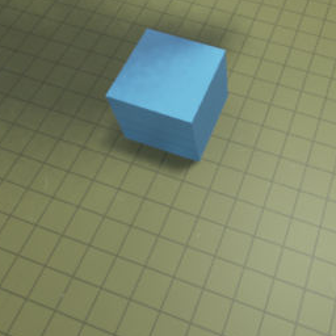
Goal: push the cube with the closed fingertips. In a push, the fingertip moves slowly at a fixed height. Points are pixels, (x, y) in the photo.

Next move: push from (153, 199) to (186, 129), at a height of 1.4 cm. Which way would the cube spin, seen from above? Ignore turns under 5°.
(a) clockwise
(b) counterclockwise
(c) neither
b
